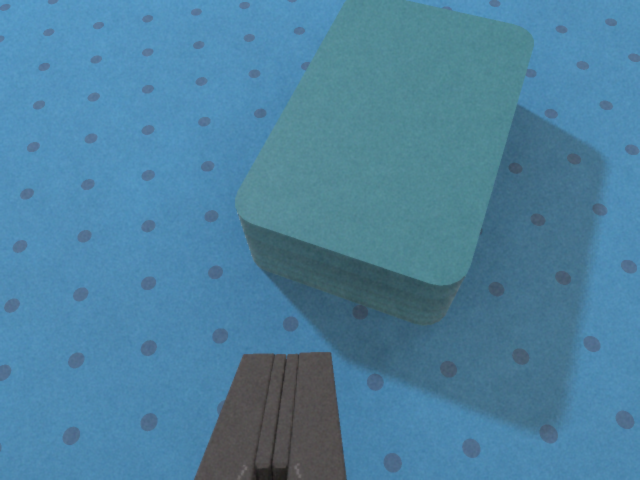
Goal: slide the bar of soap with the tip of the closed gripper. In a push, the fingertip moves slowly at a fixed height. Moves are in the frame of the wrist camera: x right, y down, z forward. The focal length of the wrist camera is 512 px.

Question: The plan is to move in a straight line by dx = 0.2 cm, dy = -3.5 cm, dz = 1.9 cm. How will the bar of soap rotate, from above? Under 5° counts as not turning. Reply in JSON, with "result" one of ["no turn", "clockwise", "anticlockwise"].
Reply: {"result": "clockwise"}
